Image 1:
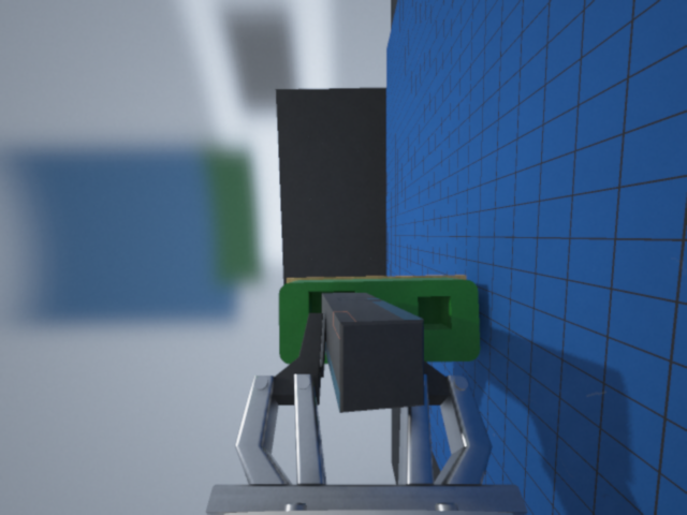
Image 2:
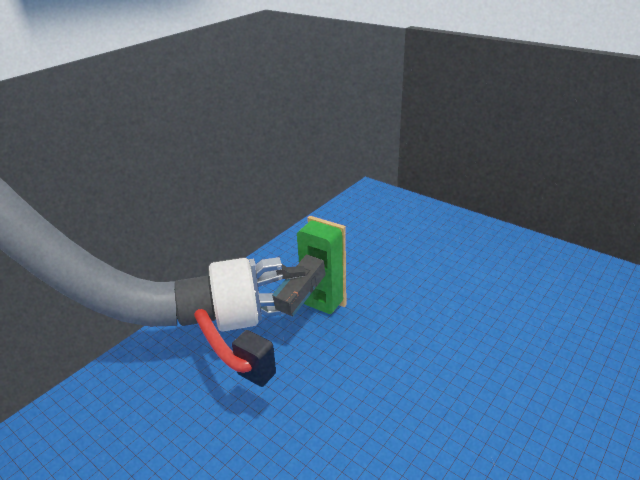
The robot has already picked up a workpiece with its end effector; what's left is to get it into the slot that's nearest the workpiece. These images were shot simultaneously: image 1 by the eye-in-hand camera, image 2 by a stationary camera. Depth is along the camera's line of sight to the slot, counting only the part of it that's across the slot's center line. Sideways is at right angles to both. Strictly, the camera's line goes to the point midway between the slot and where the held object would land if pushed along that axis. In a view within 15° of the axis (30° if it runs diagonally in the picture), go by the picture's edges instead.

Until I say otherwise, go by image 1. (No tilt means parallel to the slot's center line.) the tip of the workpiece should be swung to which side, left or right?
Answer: right

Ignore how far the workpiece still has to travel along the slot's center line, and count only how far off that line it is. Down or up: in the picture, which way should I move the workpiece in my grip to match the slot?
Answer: down

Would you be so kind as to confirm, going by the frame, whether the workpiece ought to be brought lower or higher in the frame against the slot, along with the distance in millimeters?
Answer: Lower, 1.0 mm

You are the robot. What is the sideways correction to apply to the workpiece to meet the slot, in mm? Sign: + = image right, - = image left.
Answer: -7.0 mm

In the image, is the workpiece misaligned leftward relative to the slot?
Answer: No

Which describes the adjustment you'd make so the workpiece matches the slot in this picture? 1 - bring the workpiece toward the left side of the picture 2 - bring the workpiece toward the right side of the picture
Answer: 1
